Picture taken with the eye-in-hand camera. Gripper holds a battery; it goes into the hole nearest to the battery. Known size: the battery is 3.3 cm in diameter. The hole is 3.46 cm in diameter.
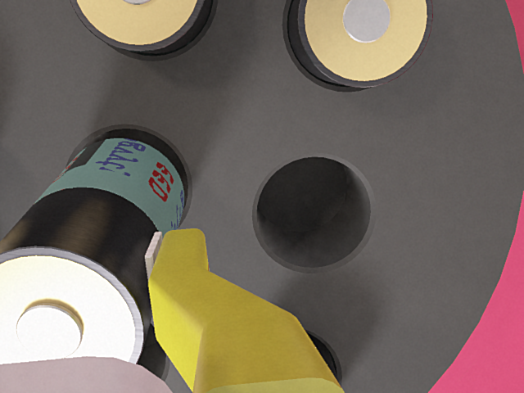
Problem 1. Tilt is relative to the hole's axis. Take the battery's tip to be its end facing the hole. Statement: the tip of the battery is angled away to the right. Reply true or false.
true

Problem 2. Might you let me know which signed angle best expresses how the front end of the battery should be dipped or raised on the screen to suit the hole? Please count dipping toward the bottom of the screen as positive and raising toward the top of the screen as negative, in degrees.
+10°

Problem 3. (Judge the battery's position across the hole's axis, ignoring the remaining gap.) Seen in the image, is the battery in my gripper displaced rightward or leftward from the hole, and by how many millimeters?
Rightward, 1 mm
